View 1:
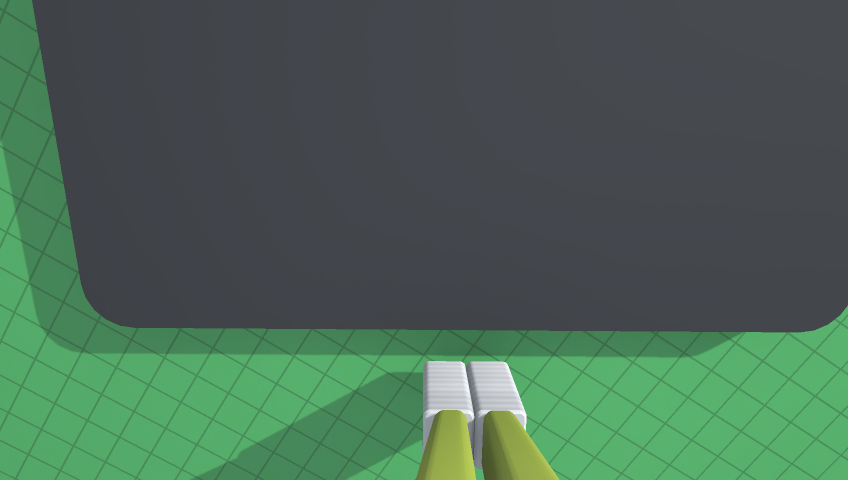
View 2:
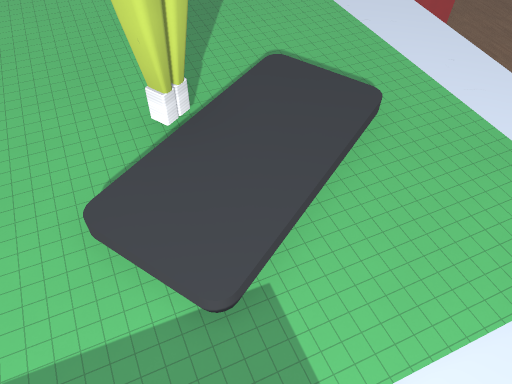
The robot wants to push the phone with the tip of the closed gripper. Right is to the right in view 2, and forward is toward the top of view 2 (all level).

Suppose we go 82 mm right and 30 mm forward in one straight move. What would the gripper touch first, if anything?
The phone
